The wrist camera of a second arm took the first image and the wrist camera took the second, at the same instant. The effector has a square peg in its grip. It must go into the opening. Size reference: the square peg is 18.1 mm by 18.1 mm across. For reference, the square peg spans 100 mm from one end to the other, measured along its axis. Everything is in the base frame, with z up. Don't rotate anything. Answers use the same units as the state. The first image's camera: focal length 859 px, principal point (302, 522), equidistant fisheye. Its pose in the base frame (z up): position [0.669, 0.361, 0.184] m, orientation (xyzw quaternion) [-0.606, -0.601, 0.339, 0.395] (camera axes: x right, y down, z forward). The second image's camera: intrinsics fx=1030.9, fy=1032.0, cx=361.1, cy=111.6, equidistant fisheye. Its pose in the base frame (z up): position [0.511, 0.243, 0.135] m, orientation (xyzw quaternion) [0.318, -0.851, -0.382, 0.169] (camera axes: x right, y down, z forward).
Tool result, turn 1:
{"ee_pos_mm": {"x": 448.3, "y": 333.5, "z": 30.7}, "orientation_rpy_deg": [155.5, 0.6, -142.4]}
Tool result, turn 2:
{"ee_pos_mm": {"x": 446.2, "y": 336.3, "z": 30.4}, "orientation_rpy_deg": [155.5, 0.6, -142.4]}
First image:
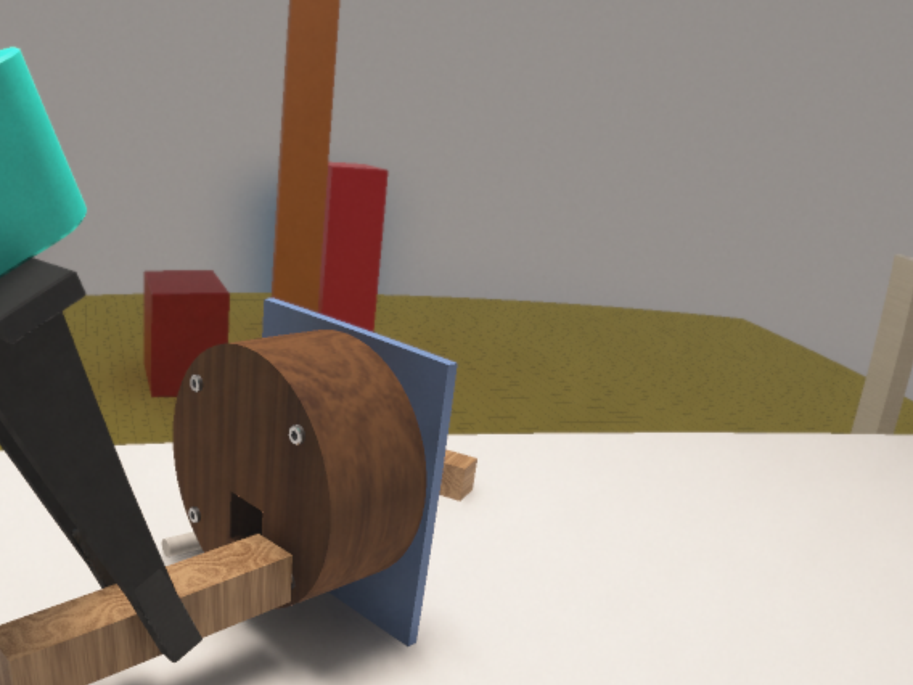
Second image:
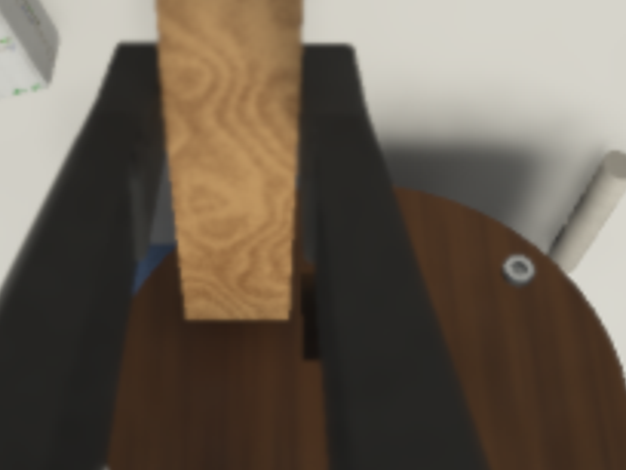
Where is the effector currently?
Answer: {"x": 446.2, "y": 336.3, "z": 30.4}

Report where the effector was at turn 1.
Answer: {"x": 448.3, "y": 333.5, "z": 30.7}

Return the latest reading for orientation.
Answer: [155.5, 0.6, -142.4]
